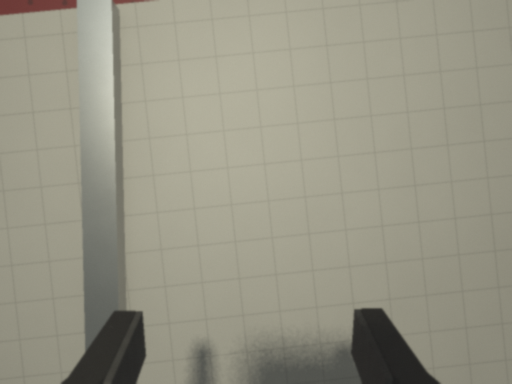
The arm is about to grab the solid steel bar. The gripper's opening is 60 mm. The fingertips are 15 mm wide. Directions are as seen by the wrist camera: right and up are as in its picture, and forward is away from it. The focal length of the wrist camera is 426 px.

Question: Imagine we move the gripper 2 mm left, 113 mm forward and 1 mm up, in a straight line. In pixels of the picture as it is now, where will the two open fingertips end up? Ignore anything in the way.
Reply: [194, 264] and [302, 263]

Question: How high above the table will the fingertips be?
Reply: 32 mm

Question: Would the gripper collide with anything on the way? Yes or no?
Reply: No

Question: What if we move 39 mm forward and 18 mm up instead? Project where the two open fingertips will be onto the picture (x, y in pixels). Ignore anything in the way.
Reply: [171, 251] and [329, 249]

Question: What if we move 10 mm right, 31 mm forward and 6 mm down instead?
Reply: [196, 320] and [361, 318]
